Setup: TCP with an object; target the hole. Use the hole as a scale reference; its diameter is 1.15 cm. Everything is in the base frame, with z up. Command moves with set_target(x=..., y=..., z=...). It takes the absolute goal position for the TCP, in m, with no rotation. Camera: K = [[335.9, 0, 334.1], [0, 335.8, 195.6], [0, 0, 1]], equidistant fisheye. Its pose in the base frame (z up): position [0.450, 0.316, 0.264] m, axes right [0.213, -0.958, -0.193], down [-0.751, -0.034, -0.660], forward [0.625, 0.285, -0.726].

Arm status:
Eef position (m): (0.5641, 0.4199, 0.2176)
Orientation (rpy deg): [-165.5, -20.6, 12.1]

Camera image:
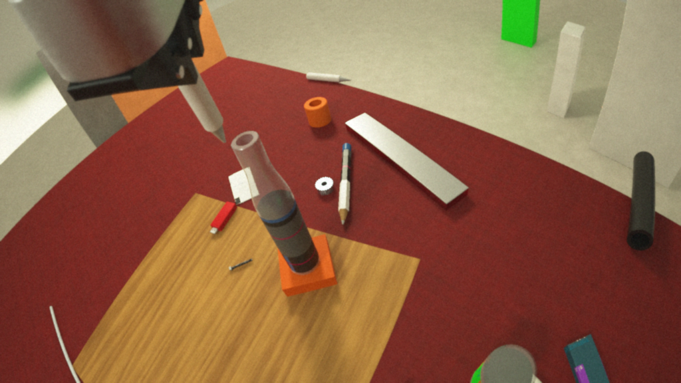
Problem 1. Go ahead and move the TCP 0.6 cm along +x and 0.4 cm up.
set_target(x=0.5701, y=0.4199, z=0.2216)

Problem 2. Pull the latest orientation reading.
[-165.5, -20.6, 12.1]

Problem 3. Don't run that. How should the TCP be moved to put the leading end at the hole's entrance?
set_target(x=0.5670, y=0.4074, z=0.2159)
